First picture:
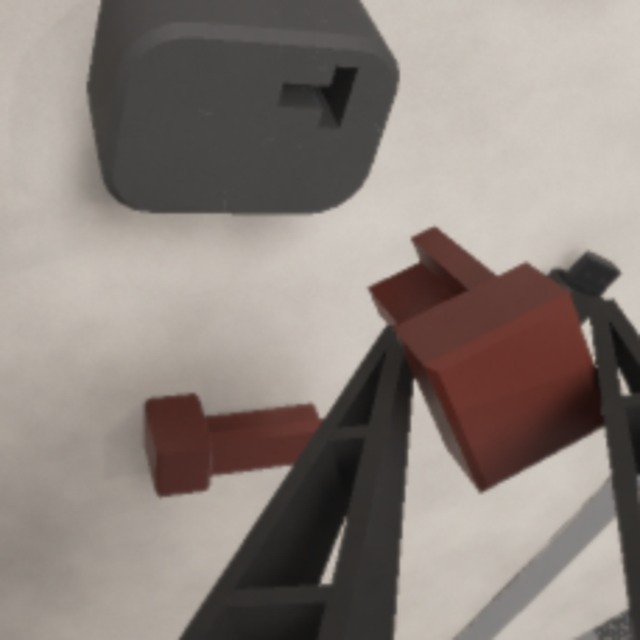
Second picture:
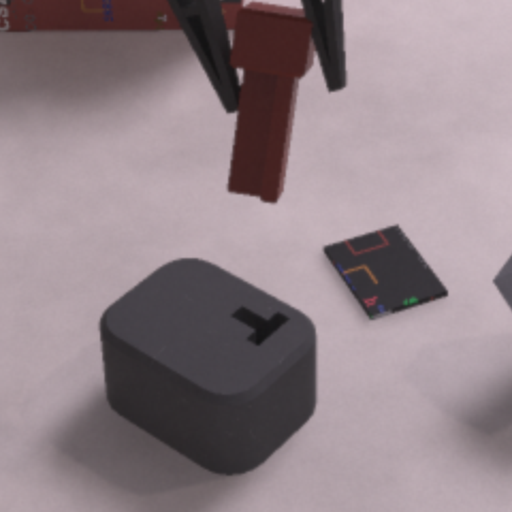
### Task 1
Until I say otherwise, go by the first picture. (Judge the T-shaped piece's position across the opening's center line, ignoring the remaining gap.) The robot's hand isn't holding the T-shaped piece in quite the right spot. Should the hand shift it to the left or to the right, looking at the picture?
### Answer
It should shift it to the left.
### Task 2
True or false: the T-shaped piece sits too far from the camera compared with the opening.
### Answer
True
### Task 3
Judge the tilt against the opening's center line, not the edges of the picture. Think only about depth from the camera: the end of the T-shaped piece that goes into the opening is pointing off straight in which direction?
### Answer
Away from the camera
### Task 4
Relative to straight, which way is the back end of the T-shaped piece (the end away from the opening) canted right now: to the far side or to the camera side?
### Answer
Camera side
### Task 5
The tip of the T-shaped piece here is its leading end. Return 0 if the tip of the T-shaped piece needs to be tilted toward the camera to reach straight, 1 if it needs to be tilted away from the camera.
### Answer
0
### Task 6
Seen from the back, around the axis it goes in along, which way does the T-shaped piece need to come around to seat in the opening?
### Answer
Clockwise
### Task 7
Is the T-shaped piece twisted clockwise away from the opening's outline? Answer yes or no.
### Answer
No
